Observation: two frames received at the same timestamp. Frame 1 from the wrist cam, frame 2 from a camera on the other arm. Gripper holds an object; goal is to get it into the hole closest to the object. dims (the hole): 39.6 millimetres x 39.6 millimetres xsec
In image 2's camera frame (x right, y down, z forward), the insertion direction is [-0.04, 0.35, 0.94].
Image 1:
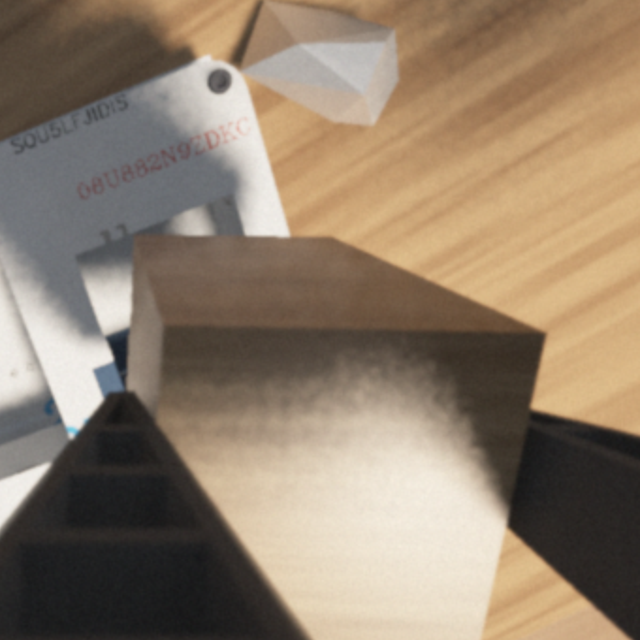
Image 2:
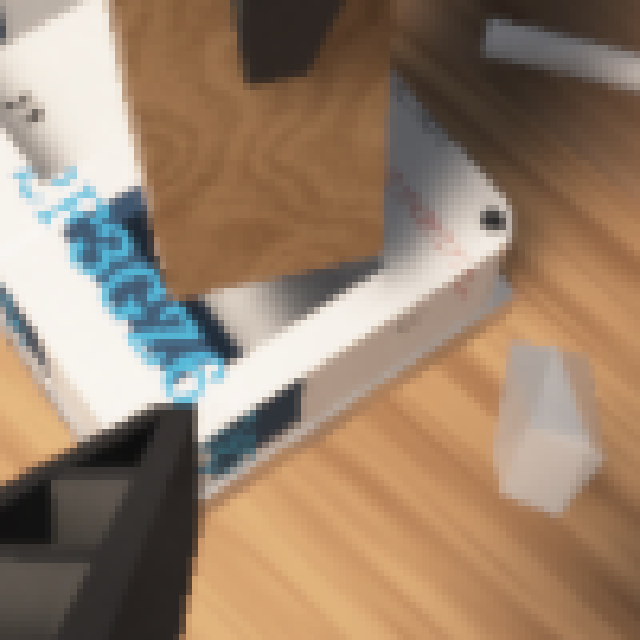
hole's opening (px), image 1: (179, 302)
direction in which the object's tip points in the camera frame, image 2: [0.01, 0.43, 0.90]
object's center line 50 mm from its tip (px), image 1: (270, 405)
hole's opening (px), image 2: (251, 244)

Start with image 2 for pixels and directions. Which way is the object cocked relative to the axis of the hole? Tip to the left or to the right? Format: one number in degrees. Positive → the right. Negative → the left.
3

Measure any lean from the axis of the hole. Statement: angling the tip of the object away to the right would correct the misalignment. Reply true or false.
false

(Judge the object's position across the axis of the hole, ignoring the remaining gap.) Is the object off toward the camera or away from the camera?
toward the camera

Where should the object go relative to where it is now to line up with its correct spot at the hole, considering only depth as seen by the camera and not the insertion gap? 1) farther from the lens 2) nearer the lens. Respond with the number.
1
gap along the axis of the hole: 28.7 mm
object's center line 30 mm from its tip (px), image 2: (243, 90)
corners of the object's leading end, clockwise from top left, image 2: (129, 133), (327, 91), (382, 254), (169, 302)
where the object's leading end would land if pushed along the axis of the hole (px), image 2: (251, 262)

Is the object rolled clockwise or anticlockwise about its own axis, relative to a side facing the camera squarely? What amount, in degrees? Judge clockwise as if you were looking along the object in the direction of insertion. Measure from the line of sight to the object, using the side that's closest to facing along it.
anticlockwise, 9°
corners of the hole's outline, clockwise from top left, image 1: (74, 255), (233, 193), (279, 346), (128, 402)
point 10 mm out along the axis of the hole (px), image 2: (252, 220)
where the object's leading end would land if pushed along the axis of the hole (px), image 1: (195, 306)

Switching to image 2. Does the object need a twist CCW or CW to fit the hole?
It needs a 21° twist CCW.

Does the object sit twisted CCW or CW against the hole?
It sits twisted 21° CW.
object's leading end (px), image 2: (251, 191)

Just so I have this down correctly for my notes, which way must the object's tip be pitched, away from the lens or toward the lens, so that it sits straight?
Away

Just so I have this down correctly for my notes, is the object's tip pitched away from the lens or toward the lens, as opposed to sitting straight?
Toward
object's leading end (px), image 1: (223, 330)

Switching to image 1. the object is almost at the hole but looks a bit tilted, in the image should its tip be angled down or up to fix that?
its tip should be angled down.

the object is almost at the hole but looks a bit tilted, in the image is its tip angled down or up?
its tip is angled up.
